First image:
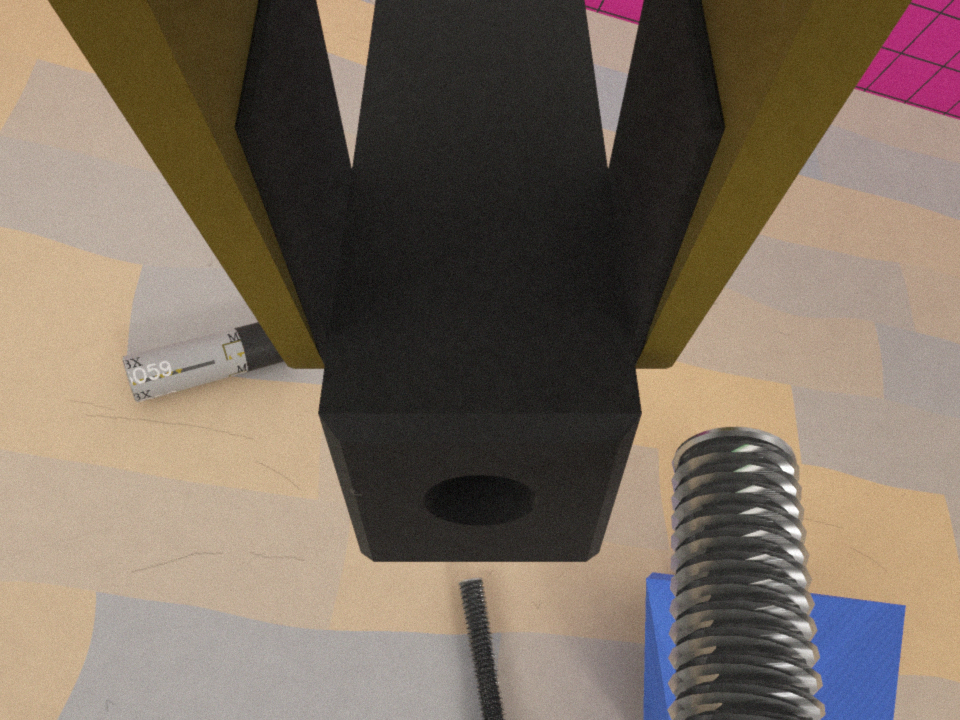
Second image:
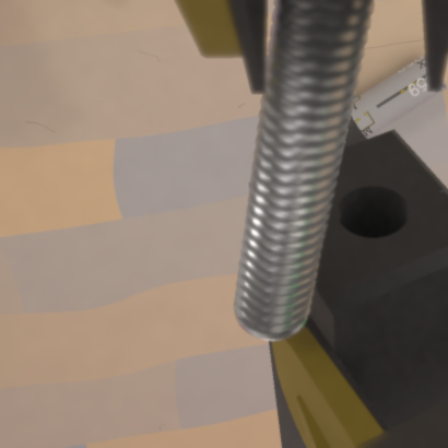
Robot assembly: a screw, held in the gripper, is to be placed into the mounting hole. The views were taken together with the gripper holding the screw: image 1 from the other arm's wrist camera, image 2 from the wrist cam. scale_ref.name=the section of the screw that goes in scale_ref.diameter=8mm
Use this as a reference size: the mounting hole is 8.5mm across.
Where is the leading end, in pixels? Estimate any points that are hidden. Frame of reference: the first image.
[733, 459]
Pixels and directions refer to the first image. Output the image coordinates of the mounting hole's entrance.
[480, 501]
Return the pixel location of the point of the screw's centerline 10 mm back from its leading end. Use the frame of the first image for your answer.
[740, 602]
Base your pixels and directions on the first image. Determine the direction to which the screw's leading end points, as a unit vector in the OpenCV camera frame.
[0.17, -0.75, 0.65]
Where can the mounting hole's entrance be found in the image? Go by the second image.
[373, 211]
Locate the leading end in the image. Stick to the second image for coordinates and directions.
[270, 310]
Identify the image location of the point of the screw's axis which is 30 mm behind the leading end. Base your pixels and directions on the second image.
[310, 83]
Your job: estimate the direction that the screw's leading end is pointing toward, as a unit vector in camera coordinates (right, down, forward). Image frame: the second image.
[-0.15, 0.81, 0.57]
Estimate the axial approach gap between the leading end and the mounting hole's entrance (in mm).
0.8 mm
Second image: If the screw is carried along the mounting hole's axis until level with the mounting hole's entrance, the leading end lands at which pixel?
[271, 315]
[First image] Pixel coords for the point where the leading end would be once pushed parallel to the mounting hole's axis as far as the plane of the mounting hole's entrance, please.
[731, 448]
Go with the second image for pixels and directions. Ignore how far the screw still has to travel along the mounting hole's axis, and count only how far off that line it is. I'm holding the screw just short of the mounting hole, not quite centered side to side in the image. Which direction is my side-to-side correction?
Rightward.
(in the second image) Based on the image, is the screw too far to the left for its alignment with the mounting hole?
Yes
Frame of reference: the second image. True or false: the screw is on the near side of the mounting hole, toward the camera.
True
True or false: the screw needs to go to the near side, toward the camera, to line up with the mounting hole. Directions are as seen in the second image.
False
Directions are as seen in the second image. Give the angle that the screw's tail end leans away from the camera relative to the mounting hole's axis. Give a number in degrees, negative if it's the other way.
-1
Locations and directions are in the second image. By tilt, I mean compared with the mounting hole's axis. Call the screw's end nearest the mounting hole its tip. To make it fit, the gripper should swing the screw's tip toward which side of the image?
Right
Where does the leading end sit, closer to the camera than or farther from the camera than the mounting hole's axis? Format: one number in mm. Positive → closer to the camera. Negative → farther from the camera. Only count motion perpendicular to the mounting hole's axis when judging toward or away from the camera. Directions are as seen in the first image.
5.2
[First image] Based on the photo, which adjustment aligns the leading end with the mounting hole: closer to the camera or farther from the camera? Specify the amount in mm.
farther, 5.2 mm
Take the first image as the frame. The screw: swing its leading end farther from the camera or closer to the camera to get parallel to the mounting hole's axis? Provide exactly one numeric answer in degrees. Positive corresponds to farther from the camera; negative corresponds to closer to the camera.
-7
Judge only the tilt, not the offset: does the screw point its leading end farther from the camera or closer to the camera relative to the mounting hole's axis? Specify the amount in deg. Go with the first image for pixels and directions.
farther, 7°
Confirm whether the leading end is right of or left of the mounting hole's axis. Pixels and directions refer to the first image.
right
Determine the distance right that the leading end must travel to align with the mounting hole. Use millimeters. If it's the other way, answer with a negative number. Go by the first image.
-17.7
